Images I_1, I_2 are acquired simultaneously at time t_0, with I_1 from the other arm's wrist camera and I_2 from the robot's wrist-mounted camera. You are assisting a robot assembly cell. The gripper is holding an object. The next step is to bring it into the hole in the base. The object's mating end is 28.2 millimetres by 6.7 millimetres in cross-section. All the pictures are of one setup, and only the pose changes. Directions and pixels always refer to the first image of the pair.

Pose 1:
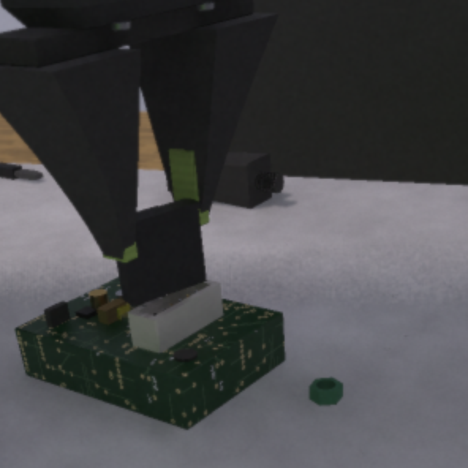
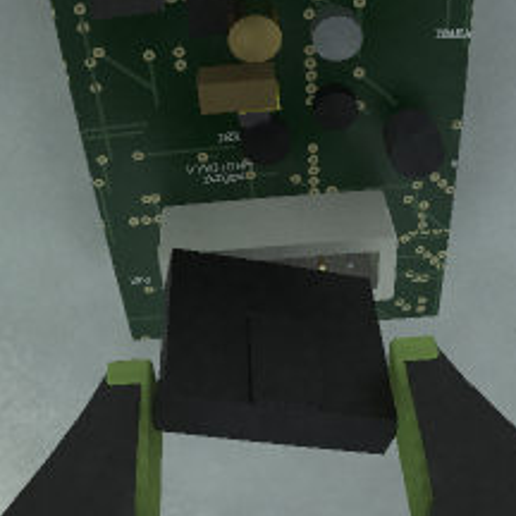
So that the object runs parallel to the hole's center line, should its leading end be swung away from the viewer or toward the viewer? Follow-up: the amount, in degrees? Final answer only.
0°

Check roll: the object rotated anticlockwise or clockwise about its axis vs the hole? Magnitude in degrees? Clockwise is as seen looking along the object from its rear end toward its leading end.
Clockwise, 17°

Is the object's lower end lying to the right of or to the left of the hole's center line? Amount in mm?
Left, 2.9 mm

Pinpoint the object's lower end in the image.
[165, 291]

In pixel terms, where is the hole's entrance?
[175, 297]

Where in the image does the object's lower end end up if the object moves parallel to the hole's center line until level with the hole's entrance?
[166, 298]

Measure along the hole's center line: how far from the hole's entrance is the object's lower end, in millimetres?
2.4 mm

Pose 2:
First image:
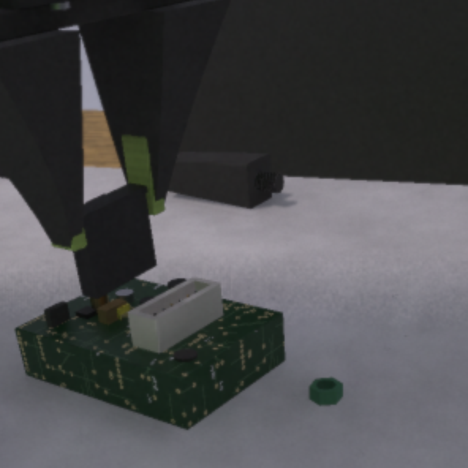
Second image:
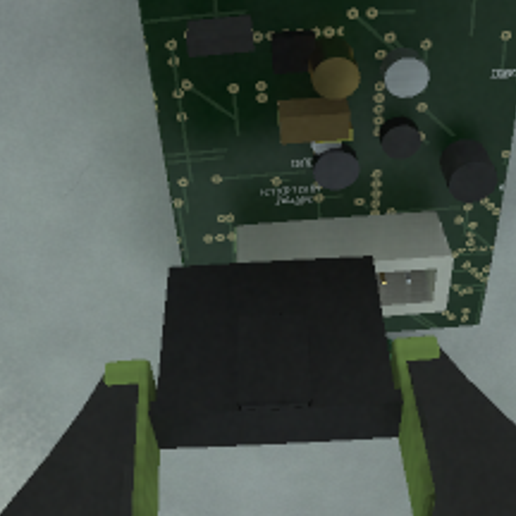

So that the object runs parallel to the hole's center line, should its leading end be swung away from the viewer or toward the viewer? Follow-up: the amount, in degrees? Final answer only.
Toward, 2°

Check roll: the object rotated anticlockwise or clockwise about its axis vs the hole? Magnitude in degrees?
0°

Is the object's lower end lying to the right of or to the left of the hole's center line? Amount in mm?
Left, 16.7 mm

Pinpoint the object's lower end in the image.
[120, 280]

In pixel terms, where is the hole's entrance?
[175, 297]

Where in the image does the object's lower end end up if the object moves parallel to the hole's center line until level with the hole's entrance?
[124, 303]

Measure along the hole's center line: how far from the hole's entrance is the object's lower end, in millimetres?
7.8 mm
